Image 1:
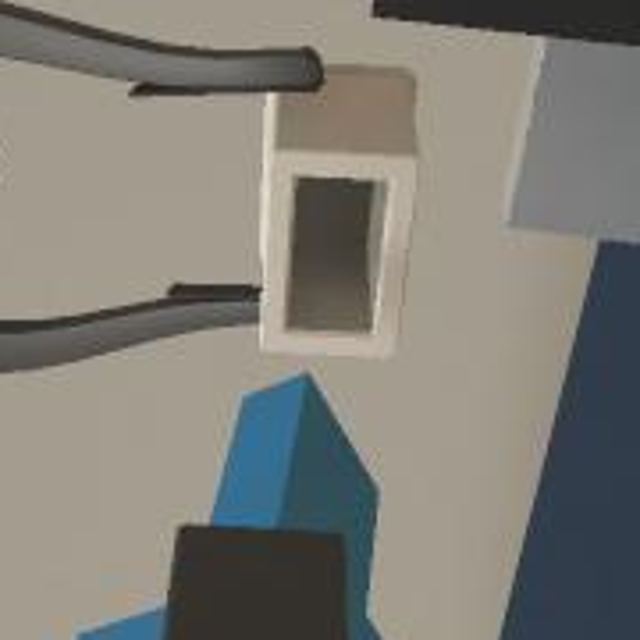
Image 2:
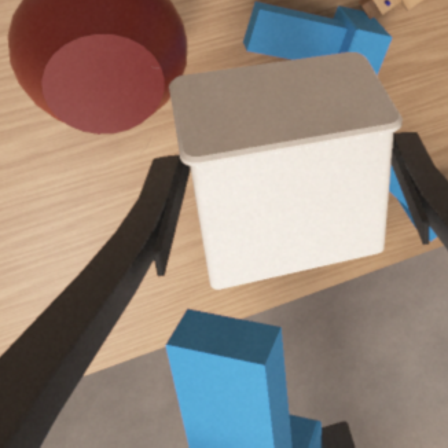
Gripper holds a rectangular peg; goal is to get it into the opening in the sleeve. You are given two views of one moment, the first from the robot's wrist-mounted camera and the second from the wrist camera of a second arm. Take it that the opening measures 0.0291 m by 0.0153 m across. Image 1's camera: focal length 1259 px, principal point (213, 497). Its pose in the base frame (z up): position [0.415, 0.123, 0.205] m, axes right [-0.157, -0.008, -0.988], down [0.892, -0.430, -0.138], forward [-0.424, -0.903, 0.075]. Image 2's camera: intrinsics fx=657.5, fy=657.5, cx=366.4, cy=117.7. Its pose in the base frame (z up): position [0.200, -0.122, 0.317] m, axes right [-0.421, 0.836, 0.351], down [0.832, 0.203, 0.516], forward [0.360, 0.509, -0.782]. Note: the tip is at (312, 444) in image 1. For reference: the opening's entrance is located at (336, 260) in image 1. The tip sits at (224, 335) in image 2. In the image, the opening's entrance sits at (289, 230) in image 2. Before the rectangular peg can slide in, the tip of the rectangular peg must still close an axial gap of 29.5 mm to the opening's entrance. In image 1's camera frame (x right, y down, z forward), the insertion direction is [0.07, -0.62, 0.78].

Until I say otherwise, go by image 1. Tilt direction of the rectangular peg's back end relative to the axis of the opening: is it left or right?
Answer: Left
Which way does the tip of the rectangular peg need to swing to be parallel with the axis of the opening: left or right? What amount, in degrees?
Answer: 6 deg left
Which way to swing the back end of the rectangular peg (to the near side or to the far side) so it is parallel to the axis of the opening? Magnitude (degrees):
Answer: 0 deg
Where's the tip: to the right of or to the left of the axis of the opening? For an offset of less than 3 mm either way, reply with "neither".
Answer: Left
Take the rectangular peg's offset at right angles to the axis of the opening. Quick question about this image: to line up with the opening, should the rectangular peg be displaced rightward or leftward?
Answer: It should be displaced rightward.
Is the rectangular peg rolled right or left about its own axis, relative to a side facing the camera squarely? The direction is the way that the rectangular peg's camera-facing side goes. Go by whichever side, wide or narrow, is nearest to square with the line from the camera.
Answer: Left
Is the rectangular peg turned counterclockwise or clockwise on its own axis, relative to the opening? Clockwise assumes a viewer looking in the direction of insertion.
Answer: Counterclockwise
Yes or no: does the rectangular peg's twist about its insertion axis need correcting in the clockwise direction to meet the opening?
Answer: Yes
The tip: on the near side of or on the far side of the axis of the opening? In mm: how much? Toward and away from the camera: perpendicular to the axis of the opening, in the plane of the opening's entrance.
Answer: 17.7 mm to the far side
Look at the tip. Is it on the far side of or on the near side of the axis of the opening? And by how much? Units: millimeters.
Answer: 17.7 mm to the far side
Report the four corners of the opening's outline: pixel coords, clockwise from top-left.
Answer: (296, 178), (389, 182), (372, 335), (286, 331)
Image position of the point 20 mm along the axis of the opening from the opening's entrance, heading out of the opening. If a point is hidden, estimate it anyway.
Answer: (337, 319)
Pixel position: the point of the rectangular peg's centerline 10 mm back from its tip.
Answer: (305, 482)
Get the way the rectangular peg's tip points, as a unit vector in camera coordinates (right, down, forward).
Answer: [0.17, -0.61, 0.77]
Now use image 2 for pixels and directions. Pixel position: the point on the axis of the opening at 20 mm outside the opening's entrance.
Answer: (292, 286)
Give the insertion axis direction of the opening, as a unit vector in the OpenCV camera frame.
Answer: [0.04, -0.79, -0.61]
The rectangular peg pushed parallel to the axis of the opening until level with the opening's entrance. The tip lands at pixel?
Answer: (211, 255)
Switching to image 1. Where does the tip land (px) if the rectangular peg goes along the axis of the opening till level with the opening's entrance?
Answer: (313, 348)
